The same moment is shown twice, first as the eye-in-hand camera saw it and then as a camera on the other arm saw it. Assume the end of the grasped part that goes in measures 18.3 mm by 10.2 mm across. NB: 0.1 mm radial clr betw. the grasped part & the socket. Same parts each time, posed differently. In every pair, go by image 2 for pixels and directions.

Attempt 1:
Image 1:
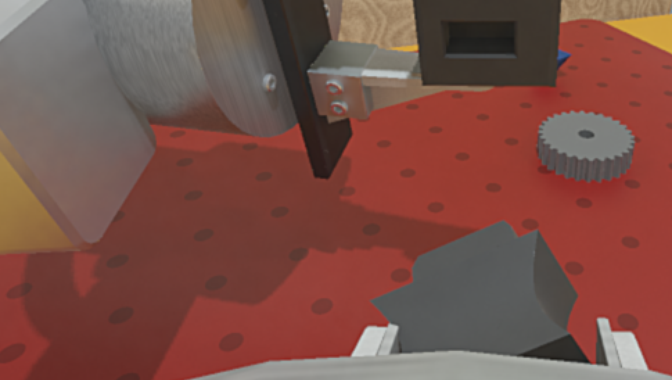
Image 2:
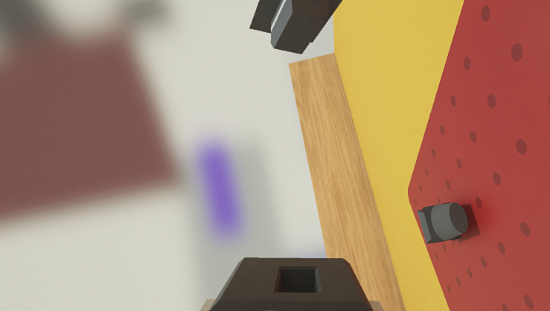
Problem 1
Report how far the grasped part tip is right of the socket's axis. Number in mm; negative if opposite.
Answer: -0.1
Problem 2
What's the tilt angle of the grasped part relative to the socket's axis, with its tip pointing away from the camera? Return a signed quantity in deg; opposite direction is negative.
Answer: -13
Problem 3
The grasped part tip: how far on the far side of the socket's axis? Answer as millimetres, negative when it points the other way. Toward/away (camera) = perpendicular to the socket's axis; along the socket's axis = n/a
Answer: 2.0

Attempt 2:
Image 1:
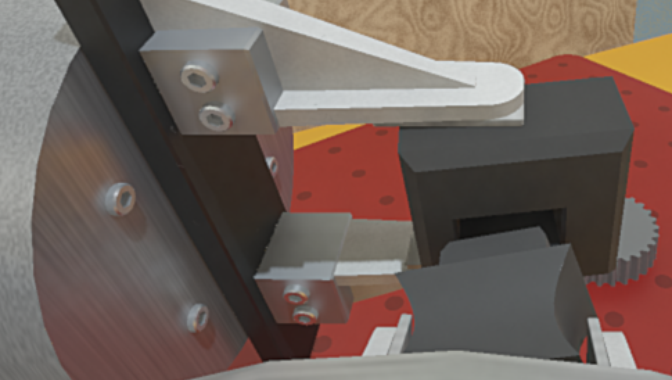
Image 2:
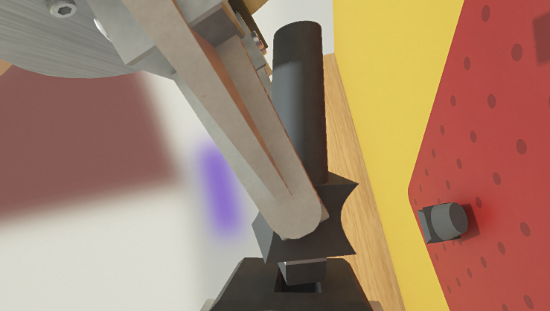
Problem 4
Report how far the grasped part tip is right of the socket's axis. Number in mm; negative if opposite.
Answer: -0.2
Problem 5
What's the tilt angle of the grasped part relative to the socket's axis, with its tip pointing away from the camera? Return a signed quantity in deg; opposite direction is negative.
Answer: 7
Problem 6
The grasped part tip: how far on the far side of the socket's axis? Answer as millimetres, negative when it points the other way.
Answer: -2.0

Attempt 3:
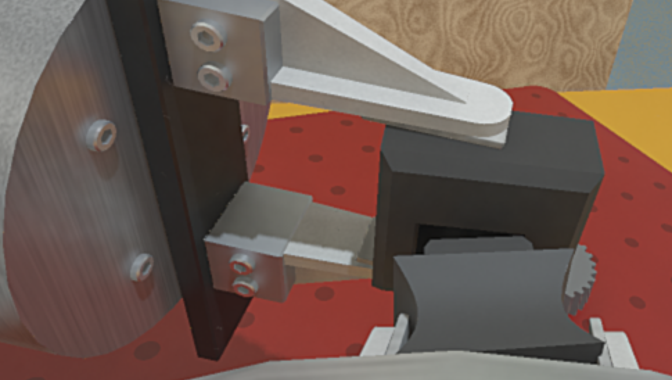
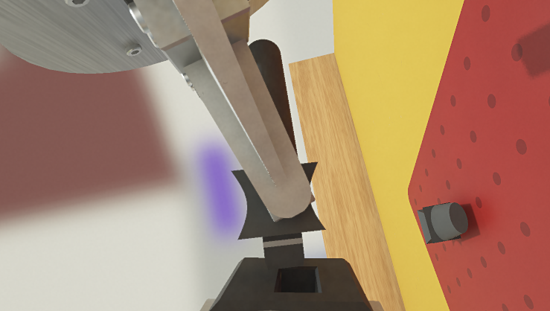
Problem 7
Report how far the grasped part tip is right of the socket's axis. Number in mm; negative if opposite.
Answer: -3.6
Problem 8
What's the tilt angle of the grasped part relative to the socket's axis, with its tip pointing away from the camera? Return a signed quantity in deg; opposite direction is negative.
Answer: -7
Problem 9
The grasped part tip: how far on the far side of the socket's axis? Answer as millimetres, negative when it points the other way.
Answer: 1.4

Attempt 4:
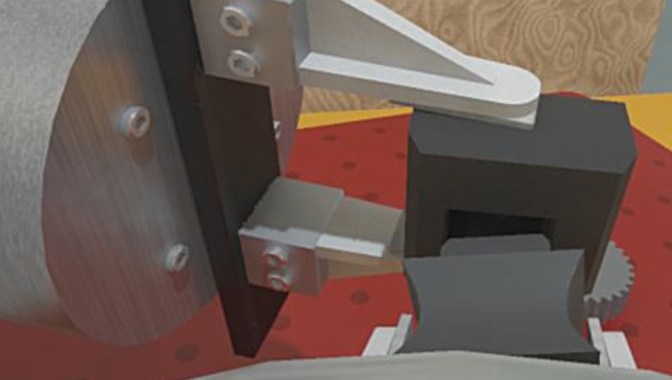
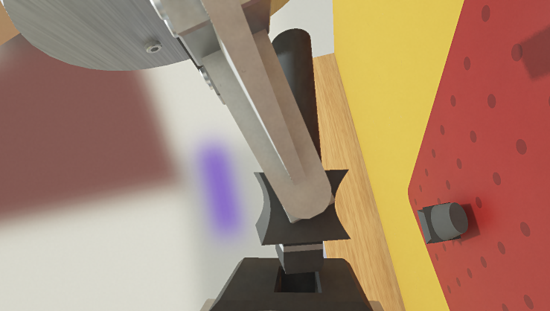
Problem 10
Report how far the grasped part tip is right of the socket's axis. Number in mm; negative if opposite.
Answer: -0.1
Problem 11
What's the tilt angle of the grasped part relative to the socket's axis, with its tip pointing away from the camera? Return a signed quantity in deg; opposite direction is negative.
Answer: -1
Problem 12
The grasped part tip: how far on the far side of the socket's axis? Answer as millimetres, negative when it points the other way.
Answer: 0.0
